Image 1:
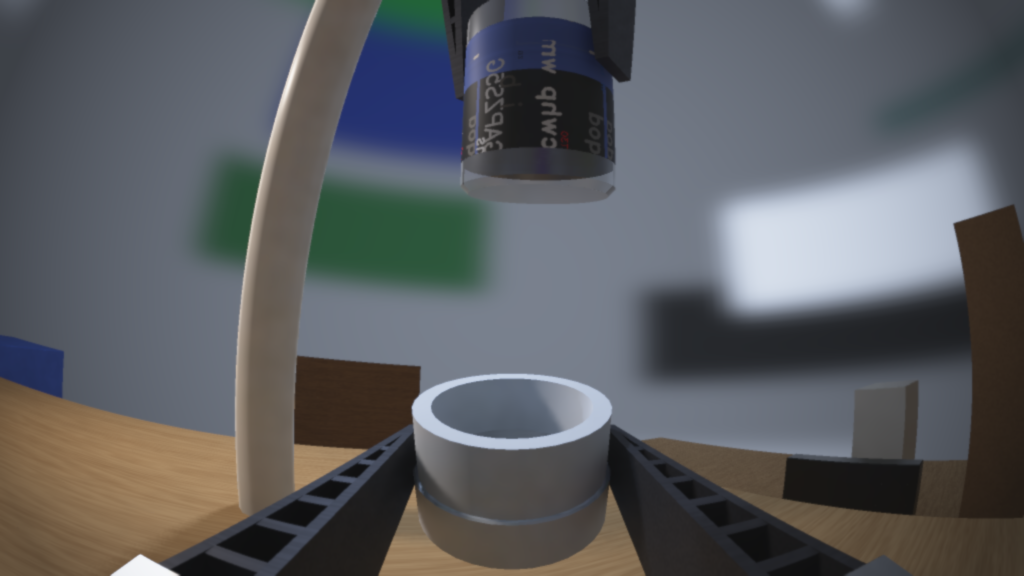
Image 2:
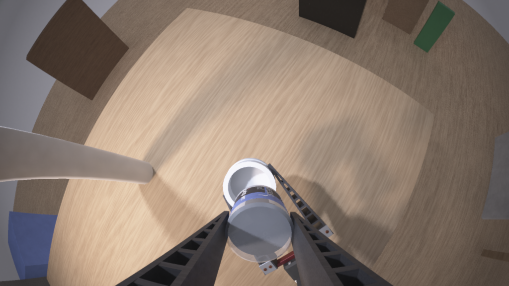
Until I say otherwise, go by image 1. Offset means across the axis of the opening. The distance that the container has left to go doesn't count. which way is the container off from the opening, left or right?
right
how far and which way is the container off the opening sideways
7 mm right
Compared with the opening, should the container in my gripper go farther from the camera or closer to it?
It should go farther from the camera.
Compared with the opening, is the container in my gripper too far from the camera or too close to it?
It's too close to the camera.
